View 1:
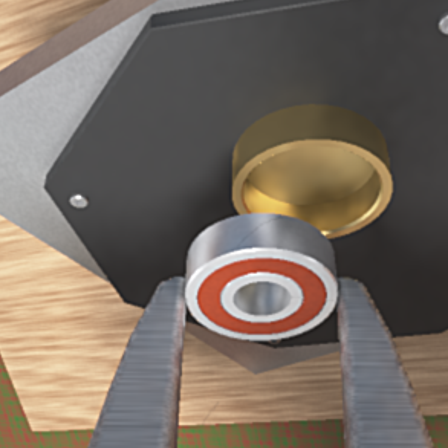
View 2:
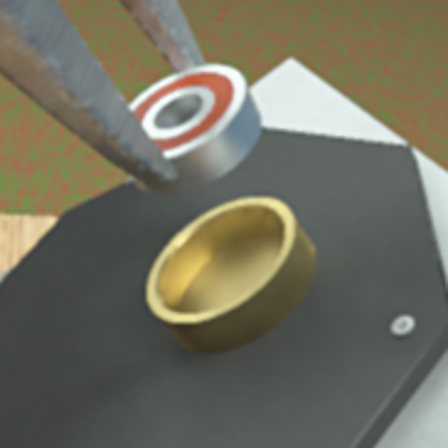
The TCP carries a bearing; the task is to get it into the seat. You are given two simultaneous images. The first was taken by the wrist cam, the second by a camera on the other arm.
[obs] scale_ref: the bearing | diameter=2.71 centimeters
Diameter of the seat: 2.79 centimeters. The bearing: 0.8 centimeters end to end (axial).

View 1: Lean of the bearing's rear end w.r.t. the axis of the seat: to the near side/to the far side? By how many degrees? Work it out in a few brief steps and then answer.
If it were straight, the bearing would be seen about 57° from end-on
It's seen about 51° from end-on
Its rear end leans 57 - 51 = 6° to the near side, so its leading end points to the far side
Answer: Near side, 6 degrees

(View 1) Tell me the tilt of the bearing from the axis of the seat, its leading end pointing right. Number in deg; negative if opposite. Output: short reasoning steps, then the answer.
Leading end at (260, 263)
10 mm back along its center line: (262, 307)
If it were straight, that would be at (261, 311)
The difference has a component of 1.3 px right
At about 5.69 px/mm, that's 1.3 / 5.69 = 0.2 mm
Its rear end leans asin(0.2 / 10) = 1° that way, so its leading end points left
Answer: -1

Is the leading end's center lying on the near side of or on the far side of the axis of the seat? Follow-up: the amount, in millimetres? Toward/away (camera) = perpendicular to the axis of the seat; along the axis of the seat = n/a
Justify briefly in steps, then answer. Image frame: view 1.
View 1: leading end at (260, 263), seat at (311, 194)
View 2: leading end at (195, 144), seat at (219, 257)
Let g be the gap along the axis, d the offset away from view 1's camera, and s the offset to the right in view 1
s ≈ -10.3 mm
In view 1 it looks 12.0 mm out along the axis: 0.78 g + 0.62 d + 0.03 s = 12.0
In view 2 it looks 8.8 mm across the axis (right is positive): -0.87 d - 0.49 s = 8.8
Solving: g = 19.2 mm, d = -4.3 mm
Answer: Near side, 4.3 mm
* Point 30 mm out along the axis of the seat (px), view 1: (319, 325)
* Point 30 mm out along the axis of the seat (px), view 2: (137, 143)
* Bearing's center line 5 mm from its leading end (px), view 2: (184, 124)
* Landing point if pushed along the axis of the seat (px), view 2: (244, 215)
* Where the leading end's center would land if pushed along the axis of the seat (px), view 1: (260, 182)

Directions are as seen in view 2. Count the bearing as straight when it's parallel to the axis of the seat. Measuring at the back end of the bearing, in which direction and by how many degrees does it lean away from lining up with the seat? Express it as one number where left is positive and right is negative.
-5°

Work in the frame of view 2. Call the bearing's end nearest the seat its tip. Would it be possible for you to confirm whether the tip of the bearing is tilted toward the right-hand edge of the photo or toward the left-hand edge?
It is tilted toward the left-hand edge.
